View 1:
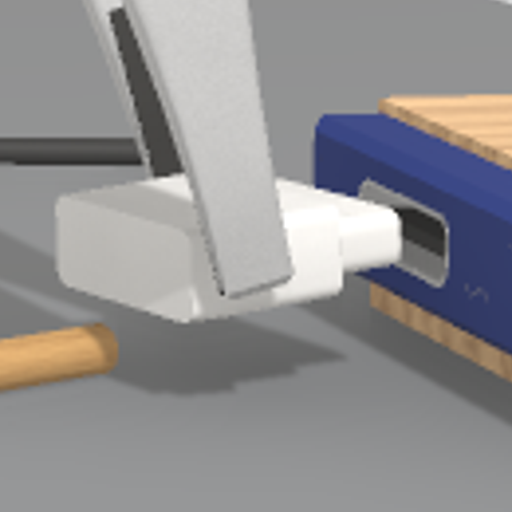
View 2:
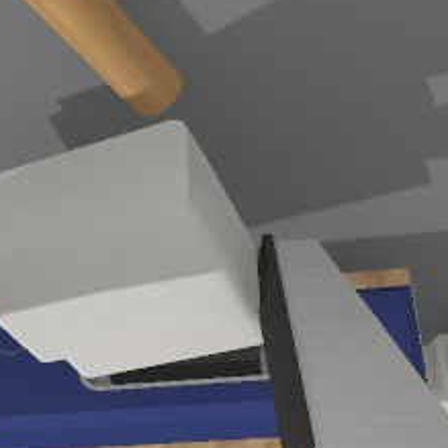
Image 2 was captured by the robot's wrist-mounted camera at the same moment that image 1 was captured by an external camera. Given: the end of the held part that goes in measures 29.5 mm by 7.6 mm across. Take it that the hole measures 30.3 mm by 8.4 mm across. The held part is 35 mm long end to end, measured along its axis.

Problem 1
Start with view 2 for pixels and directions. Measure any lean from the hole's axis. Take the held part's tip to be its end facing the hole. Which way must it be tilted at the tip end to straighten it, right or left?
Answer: left
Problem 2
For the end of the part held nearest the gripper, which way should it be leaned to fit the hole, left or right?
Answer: right
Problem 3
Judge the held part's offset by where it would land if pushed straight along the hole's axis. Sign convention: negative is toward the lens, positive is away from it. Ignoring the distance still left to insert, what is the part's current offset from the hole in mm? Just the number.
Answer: -1.9
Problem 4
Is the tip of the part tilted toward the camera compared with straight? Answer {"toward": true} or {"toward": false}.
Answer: {"toward": true}
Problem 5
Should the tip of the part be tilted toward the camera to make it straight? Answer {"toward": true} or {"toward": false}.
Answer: {"toward": false}
